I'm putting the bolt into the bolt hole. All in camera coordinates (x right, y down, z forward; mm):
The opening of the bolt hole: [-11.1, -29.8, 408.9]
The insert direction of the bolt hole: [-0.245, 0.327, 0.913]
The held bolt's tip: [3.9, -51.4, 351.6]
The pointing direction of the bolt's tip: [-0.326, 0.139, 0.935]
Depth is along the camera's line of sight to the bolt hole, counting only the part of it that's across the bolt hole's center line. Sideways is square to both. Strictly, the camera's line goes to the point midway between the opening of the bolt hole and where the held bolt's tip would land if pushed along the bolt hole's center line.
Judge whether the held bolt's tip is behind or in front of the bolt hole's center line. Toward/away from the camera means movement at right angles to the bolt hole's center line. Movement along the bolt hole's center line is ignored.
behind
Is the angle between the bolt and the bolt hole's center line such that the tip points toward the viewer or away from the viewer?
away
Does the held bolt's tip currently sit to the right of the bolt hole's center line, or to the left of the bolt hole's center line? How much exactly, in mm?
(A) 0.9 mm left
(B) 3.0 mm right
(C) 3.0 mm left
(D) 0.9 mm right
A
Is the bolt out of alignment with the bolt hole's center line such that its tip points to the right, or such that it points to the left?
left
